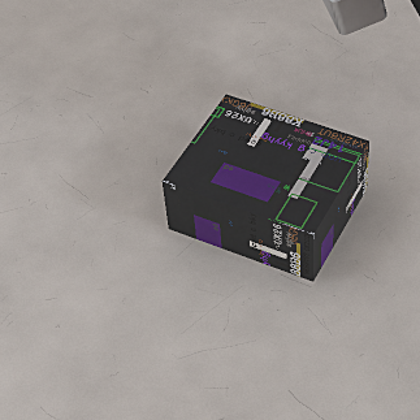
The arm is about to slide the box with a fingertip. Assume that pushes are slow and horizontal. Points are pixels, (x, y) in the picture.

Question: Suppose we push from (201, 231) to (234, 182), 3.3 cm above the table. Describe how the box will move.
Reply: It slides, and turns clockwise by about 15° (seen from above).

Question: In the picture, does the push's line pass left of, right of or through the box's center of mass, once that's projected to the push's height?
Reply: Left of it

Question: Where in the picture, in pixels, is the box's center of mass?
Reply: (268, 185)
